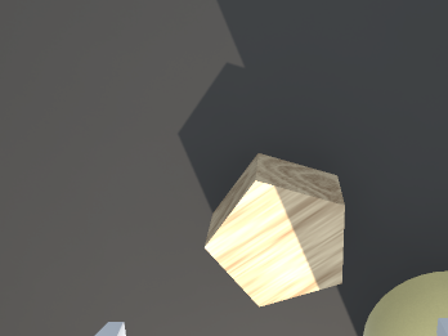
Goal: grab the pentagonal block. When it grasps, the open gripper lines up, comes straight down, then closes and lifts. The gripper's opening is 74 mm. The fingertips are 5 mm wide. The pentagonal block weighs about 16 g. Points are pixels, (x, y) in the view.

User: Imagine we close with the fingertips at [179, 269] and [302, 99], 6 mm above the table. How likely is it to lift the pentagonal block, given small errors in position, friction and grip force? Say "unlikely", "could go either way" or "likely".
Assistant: could go either way
